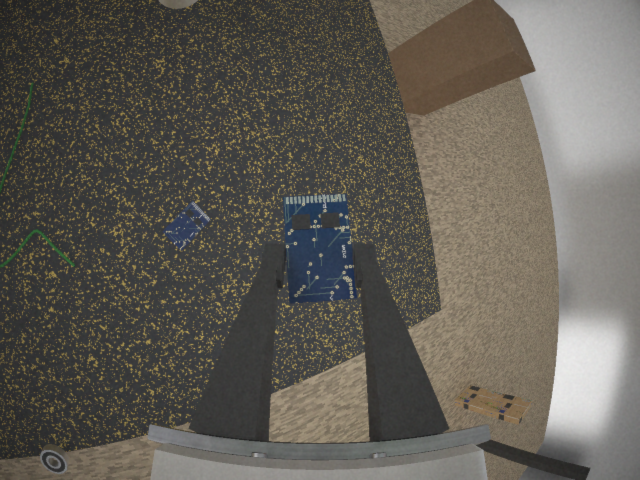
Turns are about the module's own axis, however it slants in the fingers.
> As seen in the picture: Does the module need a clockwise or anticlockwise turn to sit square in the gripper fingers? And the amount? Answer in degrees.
anticlockwise, 4°
